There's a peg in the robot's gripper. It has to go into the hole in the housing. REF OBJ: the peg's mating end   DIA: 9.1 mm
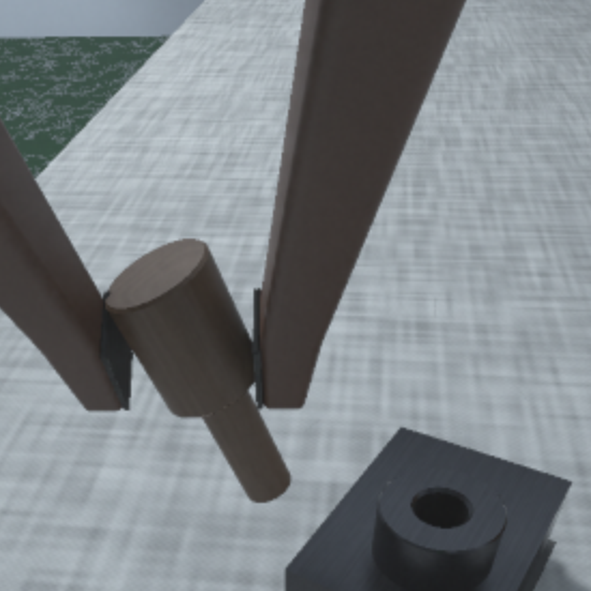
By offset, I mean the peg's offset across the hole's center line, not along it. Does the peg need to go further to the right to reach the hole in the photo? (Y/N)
Y
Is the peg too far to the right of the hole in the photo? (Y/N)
N
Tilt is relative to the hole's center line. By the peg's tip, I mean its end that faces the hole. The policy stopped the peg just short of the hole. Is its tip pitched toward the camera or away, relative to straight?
Its tip is pitched away from the camera.
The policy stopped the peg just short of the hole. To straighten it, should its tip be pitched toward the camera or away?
Its tip should be pitched toward the camera.
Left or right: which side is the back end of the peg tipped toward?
Left
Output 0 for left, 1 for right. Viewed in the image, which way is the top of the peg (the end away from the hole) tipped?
0
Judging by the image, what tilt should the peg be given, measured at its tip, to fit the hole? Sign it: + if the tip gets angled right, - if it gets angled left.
-21°
